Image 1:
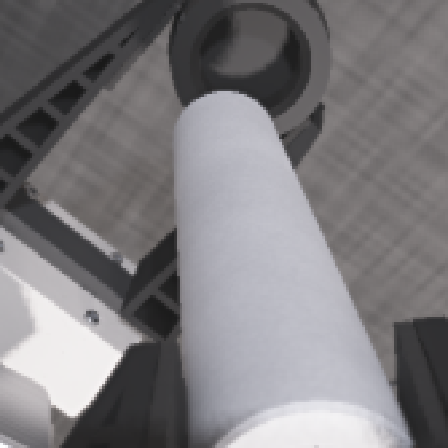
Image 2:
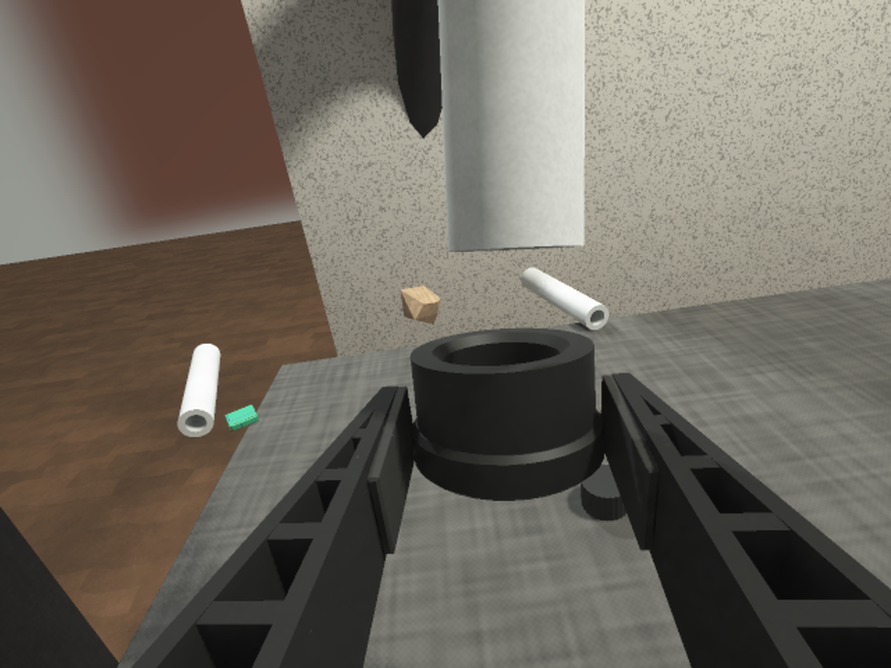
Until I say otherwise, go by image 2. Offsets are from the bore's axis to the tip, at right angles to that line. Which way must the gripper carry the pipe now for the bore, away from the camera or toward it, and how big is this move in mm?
Away from the camera, 14 mm.

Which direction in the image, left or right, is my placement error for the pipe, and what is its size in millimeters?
Right, 4 mm

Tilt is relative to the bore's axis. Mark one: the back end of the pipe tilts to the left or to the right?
right

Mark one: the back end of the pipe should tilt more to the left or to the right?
left

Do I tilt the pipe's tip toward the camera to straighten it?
No.
